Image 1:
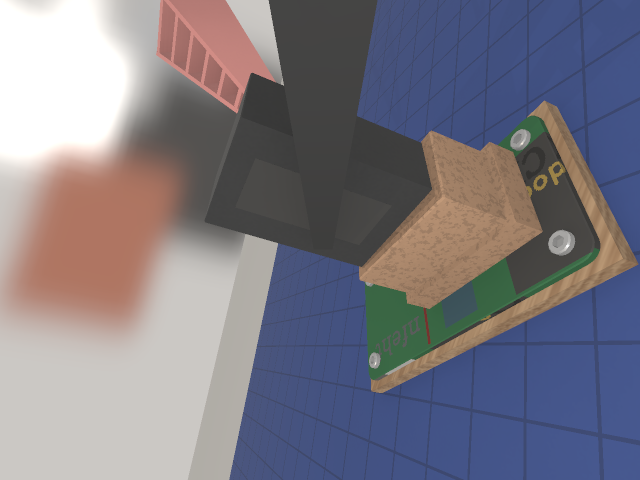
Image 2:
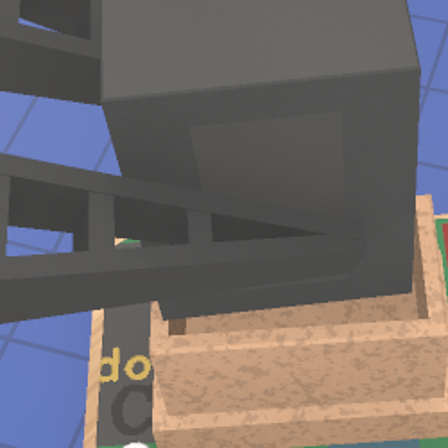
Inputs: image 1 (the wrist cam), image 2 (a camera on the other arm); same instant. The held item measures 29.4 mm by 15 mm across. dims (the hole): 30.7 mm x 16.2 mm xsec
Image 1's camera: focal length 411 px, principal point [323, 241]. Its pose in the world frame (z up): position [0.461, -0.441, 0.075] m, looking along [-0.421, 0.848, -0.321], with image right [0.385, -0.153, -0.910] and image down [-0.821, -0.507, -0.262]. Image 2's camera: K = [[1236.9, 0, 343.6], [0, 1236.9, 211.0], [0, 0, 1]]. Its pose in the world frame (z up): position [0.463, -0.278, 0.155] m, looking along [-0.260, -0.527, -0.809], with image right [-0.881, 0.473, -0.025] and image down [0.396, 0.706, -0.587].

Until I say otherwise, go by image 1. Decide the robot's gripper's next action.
Twist the held item 3° clockwise, as seen from its back end. Shift the held item 2.0 mm away from the camera. Then guide it straight in.
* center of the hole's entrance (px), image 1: [391, 209]
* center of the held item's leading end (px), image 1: [390, 208]
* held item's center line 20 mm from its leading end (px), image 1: [313, 182]
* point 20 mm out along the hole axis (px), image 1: [316, 184]
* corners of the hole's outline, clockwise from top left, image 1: [425, 143], [435, 195], [362, 268], [360, 220]
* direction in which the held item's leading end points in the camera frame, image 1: [0.91, 0.27, 0.31]
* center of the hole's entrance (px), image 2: [296, 269]
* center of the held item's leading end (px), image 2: [282, 255]
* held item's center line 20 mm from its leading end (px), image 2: [270, 153]
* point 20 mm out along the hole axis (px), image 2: [285, 168]
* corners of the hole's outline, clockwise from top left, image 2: [171, 223], [415, 207], [428, 318], [168, 335]
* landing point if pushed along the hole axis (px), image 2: [283, 261]
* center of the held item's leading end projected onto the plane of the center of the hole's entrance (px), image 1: [395, 210]
